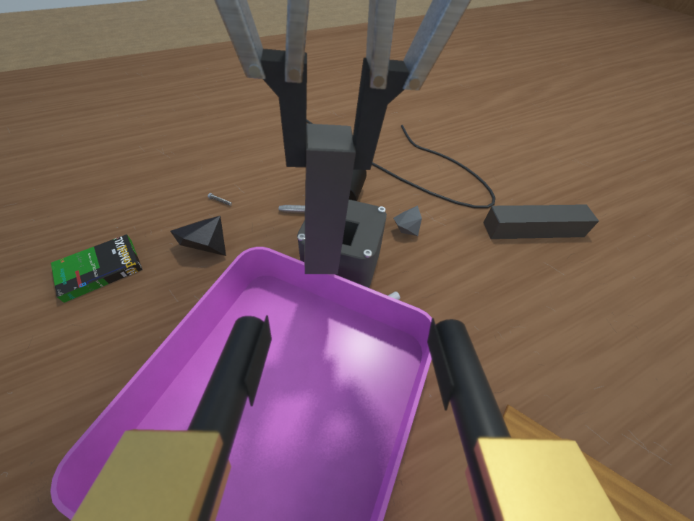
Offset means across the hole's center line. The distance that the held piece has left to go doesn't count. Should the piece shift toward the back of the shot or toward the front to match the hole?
Toward the back
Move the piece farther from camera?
Yes
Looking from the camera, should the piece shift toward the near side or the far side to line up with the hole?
Far side
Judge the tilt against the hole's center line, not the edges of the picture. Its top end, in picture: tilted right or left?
right
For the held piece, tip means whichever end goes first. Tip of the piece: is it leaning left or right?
Left.
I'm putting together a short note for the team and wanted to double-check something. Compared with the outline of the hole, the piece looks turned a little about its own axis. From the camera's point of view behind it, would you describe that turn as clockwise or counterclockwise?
Counterclockwise
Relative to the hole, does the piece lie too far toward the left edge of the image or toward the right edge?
It lies too far toward the left edge.
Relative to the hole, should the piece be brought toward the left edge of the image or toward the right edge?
It should be brought toward the right edge.
